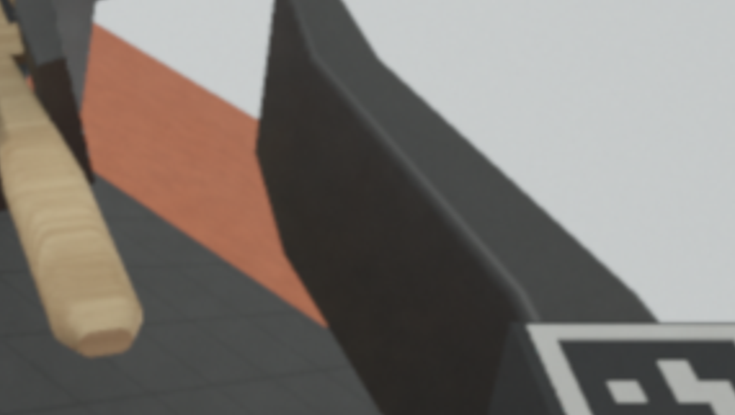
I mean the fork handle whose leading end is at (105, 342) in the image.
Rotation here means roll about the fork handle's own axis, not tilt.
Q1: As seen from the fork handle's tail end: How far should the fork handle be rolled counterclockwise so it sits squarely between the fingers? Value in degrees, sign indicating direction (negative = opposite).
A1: -12
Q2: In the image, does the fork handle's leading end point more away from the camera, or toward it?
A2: Toward
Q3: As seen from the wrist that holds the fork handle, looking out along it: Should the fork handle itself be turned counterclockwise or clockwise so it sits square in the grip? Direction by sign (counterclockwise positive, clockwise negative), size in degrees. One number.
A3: -12
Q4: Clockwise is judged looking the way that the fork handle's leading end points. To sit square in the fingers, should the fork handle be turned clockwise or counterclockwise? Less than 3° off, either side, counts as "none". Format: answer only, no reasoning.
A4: Clockwise
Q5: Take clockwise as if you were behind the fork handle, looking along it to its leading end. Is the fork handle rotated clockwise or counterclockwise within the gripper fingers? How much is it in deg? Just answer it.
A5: 12° counterclockwise
